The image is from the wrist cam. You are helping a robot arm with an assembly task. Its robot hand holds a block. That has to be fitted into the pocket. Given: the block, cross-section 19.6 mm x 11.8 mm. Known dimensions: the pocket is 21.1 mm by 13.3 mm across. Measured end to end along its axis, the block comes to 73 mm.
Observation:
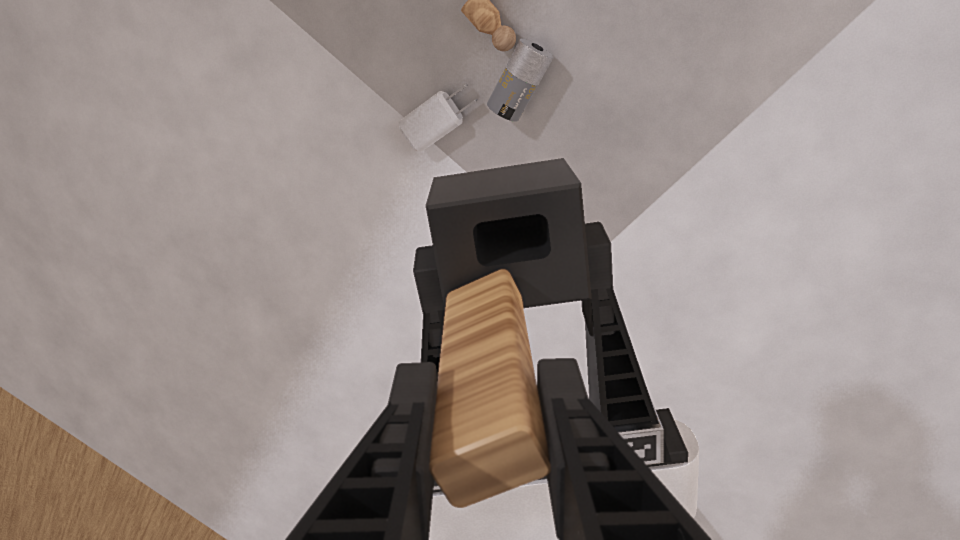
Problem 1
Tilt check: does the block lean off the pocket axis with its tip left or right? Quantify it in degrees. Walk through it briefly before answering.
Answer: Tip at [484, 297]
50 mm back along its center line: [487, 394]
If it were straight, that would be at [487, 394]
The difference has a component of 0.0 px left
At about 4.78 px/mm, that's 0.0 / 4.78 = 0.0 mm
Its tail end leans asin(0.0 / 50) = 0° that way
Final answer: 0°

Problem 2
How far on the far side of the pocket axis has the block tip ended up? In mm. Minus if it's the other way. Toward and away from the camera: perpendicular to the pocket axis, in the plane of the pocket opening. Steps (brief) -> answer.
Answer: Tip at [484, 297], pocket at [512, 240]
Gap along the axis ≈ 2.7 mm
Pushed straight in, it lands at [483, 293]
Its miss has a component of 49.9 px away from the camera
Scale that way ≈ 3.26 px/mm
Offset = 49.9 / 3.26 = 15.3 mm
Final answer: 15.3

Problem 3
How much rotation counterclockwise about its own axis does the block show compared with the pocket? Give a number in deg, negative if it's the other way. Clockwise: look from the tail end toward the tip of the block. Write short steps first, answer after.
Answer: Across its tip, its midline runs from [455, 310] to [513, 284]
Matched to the pocket, that would run from [452, 301] to [515, 292]
So it's rolled about 17° counterclockwise
Final answer: 17

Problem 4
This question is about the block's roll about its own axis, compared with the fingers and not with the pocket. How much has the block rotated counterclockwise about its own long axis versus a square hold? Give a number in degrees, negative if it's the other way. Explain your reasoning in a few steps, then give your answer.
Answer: Across its tip, its midline runs from [455, 310] to [513, 284]
Square in the fingers, that would run from [452, 298] to [516, 296]
So it's rolled about 24° counterclockwise
Final answer: 24

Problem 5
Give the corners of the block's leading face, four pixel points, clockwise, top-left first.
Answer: [447, 294], [505, 268], [520, 299], [463, 324]

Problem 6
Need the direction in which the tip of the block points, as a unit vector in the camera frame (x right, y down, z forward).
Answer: [0.01, -0.35, 0.94]

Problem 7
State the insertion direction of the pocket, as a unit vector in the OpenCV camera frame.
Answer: [0.01, -0.35, 0.94]
